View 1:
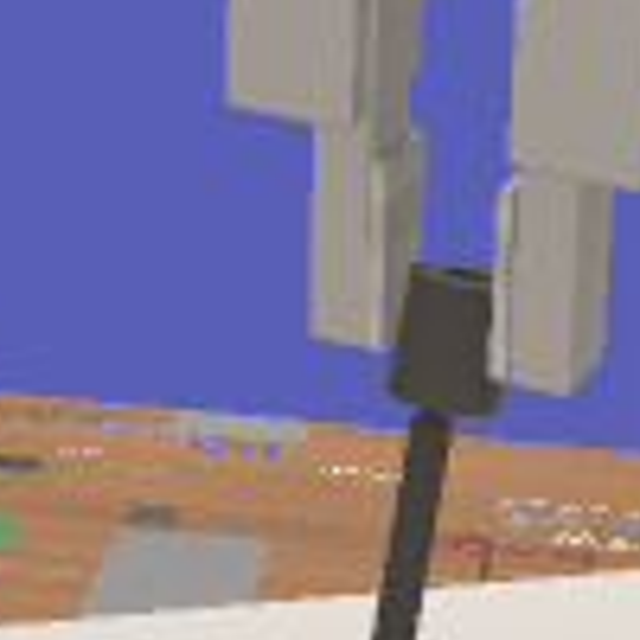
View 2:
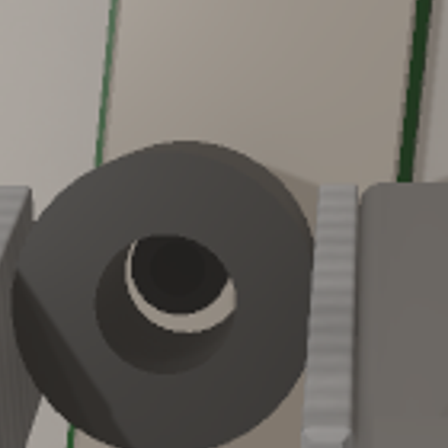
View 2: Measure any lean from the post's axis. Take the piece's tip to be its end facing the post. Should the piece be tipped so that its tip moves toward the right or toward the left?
Its tip should move toward the right.
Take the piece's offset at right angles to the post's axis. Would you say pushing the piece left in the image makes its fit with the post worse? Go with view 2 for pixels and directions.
No
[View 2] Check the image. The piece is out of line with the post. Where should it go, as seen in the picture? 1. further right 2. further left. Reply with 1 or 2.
2
